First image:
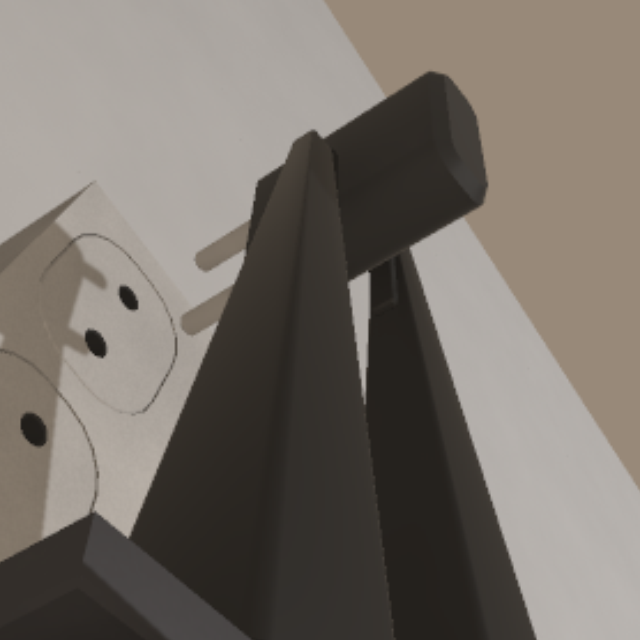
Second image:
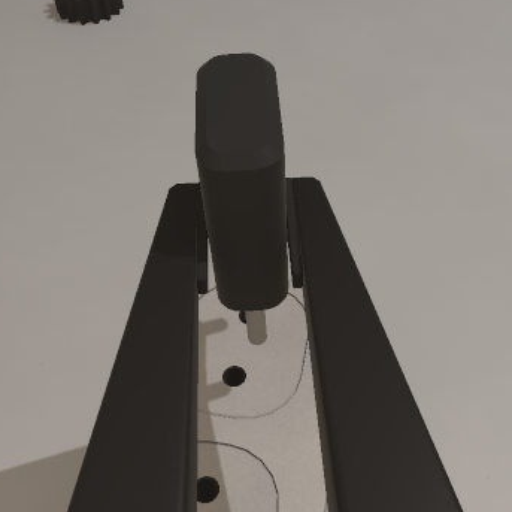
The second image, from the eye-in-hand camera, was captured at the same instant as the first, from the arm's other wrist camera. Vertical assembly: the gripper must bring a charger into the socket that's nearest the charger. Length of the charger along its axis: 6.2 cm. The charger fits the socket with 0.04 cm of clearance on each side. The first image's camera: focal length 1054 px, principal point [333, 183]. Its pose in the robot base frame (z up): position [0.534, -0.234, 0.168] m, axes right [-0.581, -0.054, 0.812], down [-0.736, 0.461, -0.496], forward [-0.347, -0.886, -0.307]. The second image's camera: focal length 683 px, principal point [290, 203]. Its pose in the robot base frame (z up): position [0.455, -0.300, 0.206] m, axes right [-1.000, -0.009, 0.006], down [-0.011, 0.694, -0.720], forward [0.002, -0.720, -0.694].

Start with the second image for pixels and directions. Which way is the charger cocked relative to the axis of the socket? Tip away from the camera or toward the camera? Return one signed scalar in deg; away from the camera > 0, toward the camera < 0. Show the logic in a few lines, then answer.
If it were straight, the charger would be seen about 38° from end-on
It's seen about 35° from end-on
Its rear end leans 38 - 35 = 3° toward the camera, so its tip points away from the camera
=> 3

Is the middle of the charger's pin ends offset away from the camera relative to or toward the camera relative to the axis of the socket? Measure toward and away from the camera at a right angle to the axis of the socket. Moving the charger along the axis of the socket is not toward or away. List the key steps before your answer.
The second image: tip at [255, 304], socket at [242, 344]
The first image: tip at [193, 293], socket at [112, 319]
Let g be the gap along the axis, d the offset away from the second image's camera, and s the offset to the right in the second image
s ≈ 3.9 mm
In the second image it looks 9.2 mm out along the axis: 0.57 g + 0.82 d - 0.02 s = 9.2
In the first image it looks 15.4 mm out along the axis: 0.85 g + 0.47 d + 0.24 s = 15.4
Solving: g = 17.5 mm, d = -0.8 mm
=> Toward

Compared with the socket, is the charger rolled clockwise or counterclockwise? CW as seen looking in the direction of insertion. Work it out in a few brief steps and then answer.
Across its tip, its midline runs from [246, 305] to [264, 303]
Matched to the socket, that would run from [247, 303] to [264, 305]
So it's rolled about 14° counterclockwise
=> Counterclockwise

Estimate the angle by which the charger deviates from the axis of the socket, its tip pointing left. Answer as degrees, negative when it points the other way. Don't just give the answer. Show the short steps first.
Tip at [255, 304]
50 mm back along its center line: [241, 150]
If it were straight, that would be at [247, 143]
The difference has a component of 6.8 px left
At about 5.27 px/mm, that's 6.8 / 5.27 = 1.3 mm
Its rear end leans asin(1.3 / 50) = 1° that way, so its tip points right
=> -1
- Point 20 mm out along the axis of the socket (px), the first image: [191, 271]
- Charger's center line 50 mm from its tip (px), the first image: [407, 163]
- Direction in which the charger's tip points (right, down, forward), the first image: [-0.80, 0.49, 0.35]
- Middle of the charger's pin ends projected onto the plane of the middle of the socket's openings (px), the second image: [257, 346]
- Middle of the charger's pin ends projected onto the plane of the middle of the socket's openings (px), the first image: [125, 334]

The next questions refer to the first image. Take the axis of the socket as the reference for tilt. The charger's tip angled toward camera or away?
away
